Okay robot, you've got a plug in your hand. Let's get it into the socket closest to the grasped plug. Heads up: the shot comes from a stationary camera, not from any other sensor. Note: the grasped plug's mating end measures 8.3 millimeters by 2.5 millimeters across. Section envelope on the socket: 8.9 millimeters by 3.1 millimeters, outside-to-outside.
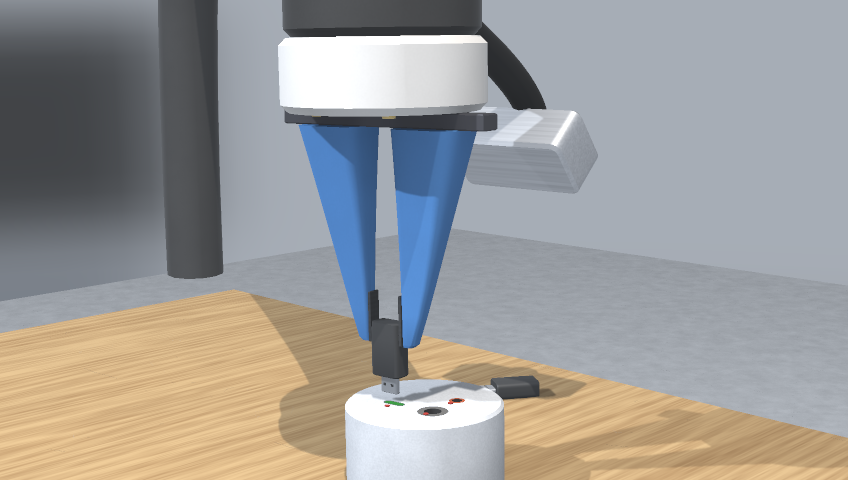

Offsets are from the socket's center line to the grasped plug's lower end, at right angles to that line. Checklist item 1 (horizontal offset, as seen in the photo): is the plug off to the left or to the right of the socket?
Left
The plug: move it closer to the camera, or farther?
Closer
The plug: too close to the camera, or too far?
Too far
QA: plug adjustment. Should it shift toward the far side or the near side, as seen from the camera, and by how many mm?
Near side, 2.9 mm
